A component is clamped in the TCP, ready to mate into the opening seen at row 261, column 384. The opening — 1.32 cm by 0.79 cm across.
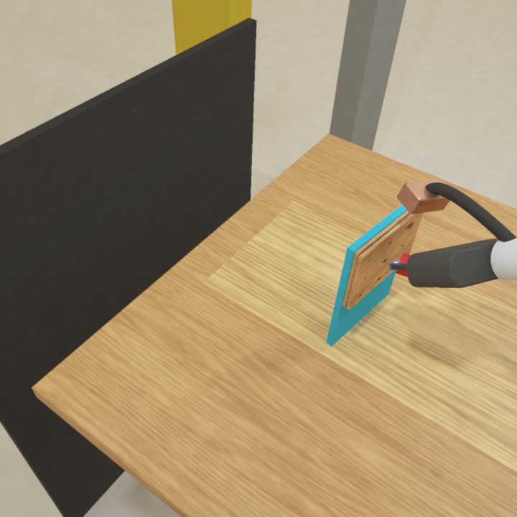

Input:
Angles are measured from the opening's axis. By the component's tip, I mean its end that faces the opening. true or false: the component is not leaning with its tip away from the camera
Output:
true
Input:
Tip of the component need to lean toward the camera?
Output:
No
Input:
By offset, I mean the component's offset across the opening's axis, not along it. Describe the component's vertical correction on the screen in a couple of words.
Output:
Move it down
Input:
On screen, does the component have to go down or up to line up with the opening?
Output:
Down
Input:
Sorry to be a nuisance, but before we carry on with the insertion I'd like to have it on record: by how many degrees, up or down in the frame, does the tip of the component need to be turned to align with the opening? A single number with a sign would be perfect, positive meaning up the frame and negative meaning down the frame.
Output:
+15°
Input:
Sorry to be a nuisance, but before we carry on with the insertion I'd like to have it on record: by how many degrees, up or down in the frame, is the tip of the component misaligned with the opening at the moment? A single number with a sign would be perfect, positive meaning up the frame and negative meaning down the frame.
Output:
-15°
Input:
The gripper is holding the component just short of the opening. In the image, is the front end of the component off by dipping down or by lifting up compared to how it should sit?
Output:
down
